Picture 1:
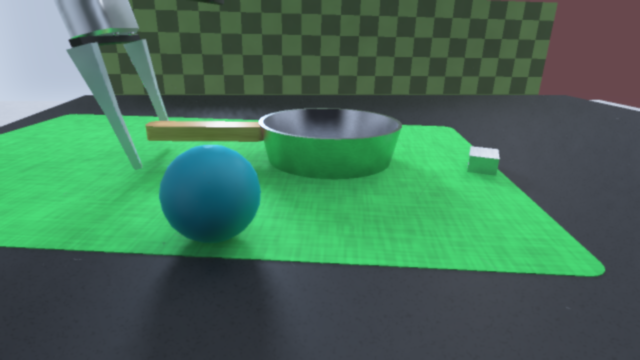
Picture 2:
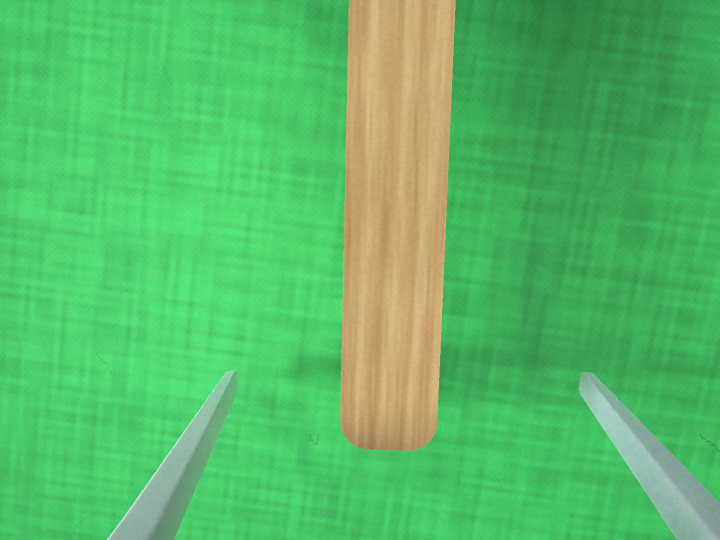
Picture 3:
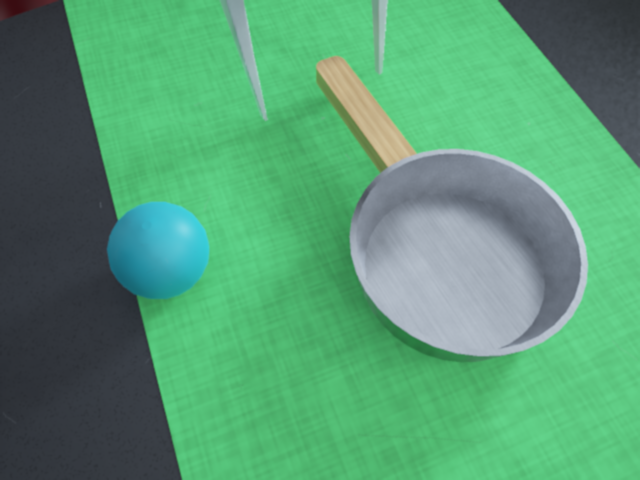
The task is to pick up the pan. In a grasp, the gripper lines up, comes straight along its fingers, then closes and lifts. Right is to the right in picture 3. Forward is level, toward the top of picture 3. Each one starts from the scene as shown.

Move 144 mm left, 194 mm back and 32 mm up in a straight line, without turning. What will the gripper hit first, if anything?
The pan

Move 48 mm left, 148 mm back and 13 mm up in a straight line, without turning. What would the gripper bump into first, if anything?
The pan
